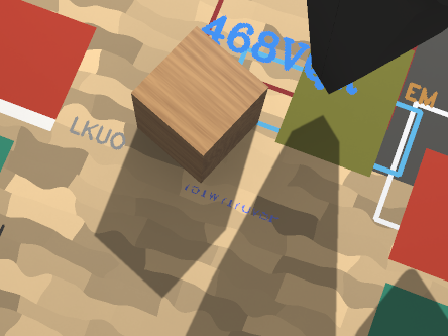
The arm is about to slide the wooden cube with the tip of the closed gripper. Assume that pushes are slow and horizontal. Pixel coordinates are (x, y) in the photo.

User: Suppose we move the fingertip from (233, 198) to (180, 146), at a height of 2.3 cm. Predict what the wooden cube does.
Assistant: It slides, and turns clockwise by about 30° (seen from above).
